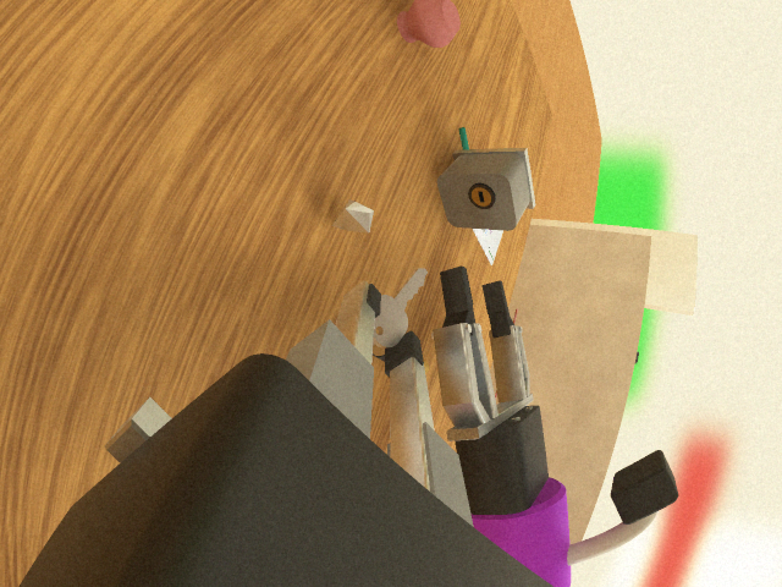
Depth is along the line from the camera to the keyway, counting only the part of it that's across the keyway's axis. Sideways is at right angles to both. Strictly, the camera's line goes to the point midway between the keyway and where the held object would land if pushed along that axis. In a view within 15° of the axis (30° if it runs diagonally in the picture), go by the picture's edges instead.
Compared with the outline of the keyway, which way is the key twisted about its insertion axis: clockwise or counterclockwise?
It's twisted counterclockwise.

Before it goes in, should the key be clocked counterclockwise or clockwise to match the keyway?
clockwise

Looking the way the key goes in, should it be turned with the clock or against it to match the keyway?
With it
